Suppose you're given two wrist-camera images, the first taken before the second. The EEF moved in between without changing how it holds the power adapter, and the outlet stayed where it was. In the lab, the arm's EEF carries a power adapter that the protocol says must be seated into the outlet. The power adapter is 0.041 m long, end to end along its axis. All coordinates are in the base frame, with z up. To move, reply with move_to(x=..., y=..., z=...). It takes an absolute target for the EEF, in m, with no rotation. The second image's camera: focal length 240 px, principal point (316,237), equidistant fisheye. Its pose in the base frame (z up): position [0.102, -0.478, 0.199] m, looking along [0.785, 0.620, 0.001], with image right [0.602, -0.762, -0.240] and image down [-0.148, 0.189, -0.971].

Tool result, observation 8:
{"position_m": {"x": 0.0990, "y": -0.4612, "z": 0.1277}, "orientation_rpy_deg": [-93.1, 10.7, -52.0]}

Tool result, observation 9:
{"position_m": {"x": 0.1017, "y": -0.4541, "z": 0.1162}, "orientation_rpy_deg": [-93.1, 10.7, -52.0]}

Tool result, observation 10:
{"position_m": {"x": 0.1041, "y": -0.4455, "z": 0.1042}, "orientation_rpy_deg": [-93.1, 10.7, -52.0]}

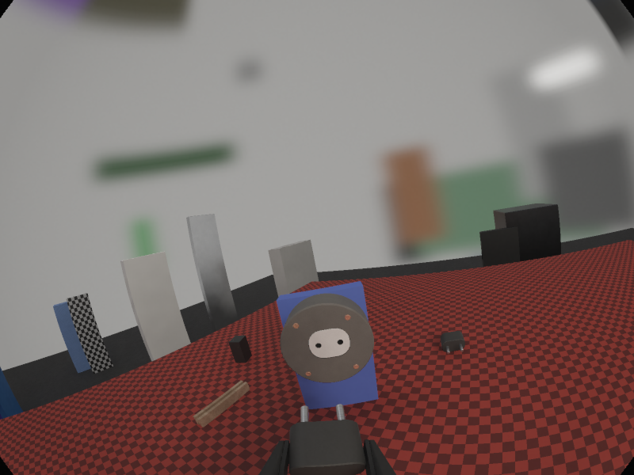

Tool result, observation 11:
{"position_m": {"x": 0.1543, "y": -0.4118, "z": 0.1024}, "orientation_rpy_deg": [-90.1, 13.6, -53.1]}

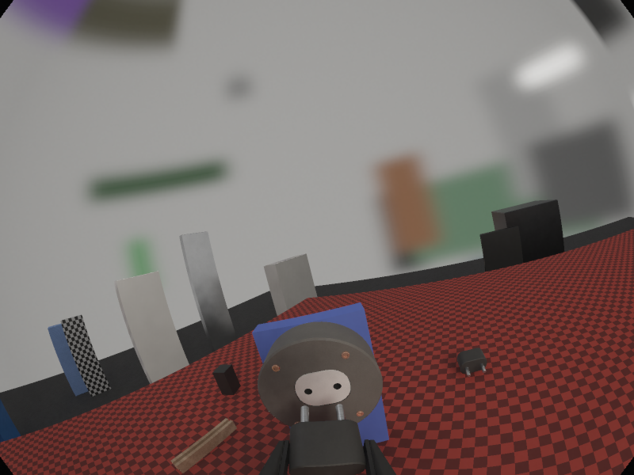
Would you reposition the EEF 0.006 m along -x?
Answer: move_to(x=0.1483, y=-0.4118, z=0.1024)
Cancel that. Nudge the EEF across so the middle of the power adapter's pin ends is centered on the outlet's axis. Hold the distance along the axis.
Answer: move_to(x=0.1539, y=-0.4112, z=0.0979)
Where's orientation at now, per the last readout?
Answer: [-90.1, 13.6, -53.1]
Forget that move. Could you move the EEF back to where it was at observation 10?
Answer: move_to(x=0.1041, y=-0.4455, z=0.1042)
